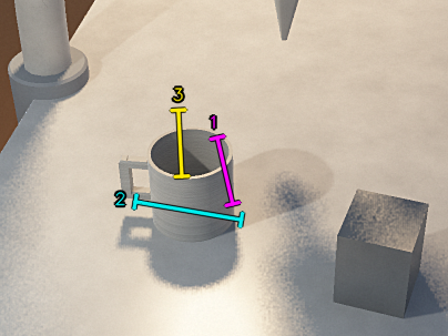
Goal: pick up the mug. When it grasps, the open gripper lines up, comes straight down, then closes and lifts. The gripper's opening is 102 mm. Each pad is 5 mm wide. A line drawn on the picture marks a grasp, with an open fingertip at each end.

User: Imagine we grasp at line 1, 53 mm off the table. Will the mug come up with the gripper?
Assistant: No.
